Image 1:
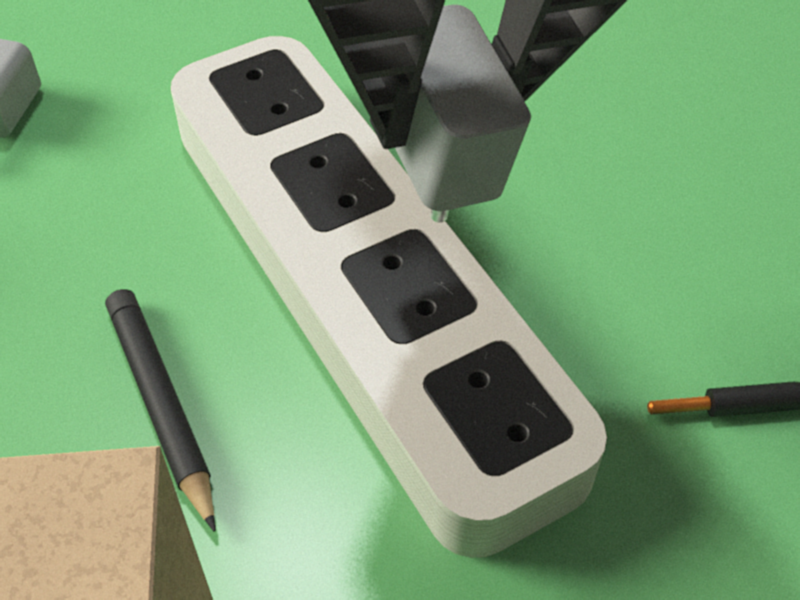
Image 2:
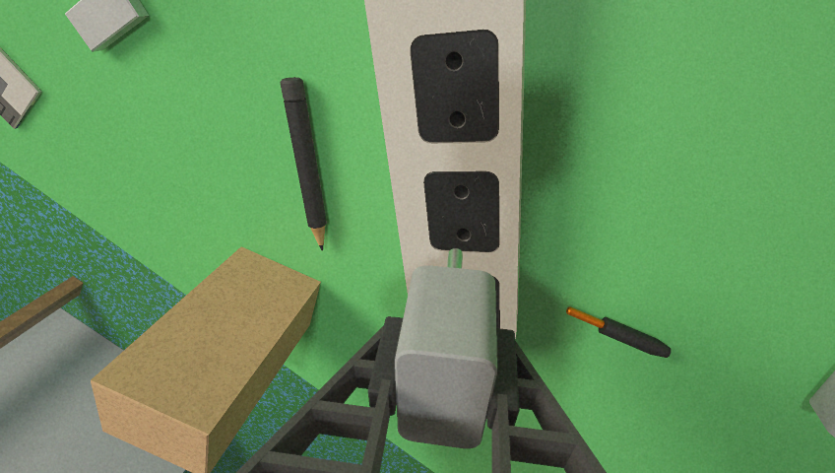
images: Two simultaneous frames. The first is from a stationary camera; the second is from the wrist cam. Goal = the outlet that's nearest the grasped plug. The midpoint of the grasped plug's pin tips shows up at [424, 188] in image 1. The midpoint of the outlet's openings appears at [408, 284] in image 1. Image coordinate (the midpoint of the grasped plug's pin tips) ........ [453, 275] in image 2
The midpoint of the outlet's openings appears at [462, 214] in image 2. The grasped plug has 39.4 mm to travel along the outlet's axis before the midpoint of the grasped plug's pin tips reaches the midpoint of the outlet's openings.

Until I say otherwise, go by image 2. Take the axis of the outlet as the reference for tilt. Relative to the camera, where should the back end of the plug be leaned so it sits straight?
Toward the camera
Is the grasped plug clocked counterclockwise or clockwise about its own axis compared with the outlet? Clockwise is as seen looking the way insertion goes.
clockwise
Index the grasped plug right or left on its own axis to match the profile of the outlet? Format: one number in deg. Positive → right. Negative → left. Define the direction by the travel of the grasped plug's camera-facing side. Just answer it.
-8
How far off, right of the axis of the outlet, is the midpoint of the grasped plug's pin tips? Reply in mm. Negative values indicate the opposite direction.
3.7
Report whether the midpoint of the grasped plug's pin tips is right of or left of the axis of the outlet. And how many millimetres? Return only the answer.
right, 3.7 mm
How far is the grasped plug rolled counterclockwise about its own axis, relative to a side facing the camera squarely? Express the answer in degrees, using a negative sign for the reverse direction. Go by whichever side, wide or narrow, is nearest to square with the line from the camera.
0
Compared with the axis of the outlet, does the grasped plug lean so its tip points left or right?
left
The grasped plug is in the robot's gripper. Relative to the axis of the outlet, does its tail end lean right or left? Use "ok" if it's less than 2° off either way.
right
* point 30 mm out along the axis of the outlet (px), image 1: [409, 215]
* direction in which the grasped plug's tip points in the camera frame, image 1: [-0.16, 0.54, 0.82]
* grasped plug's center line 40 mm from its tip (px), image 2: [443, 391]
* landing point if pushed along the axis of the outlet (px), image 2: [471, 216]
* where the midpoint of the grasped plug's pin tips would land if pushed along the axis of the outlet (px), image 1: [420, 281]
